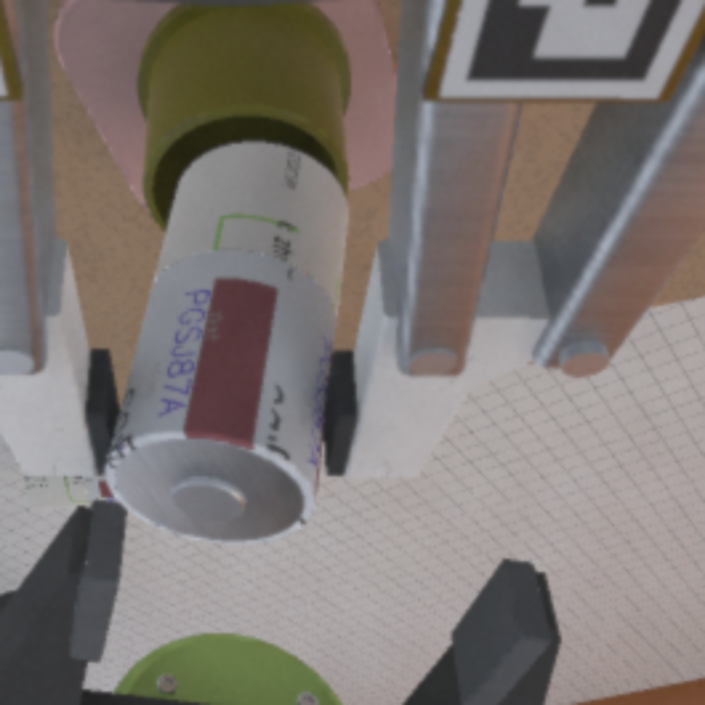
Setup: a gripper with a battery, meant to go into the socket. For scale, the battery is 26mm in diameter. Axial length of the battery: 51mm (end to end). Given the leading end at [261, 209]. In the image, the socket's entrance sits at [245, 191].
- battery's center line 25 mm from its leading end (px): [238, 337]
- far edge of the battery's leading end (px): [262, 270]
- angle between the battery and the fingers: 85°
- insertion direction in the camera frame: [0.01, -0.82, 0.57]
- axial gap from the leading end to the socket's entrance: 4 mm
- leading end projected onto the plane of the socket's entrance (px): [261, 190]

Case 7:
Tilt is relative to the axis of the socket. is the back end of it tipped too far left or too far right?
left
